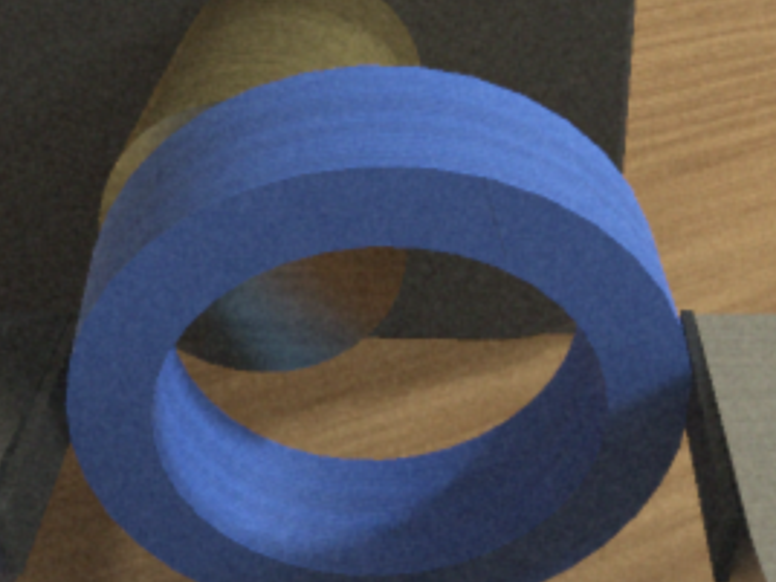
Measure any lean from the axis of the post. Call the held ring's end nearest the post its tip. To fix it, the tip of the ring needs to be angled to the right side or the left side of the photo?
It needs to be angled to the right side.
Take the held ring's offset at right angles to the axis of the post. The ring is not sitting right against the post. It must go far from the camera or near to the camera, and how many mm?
Near to the camera, by 1.0 mm.
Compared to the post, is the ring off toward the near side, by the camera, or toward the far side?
Toward the far side, 1.0 mm.
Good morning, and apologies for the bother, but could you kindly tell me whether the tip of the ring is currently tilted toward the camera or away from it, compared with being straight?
Toward
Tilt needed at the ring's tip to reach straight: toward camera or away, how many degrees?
Away, 6°
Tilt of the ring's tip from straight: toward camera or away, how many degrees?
Toward, 6°
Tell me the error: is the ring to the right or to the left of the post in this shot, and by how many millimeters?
To the right, 10.3 millimeters
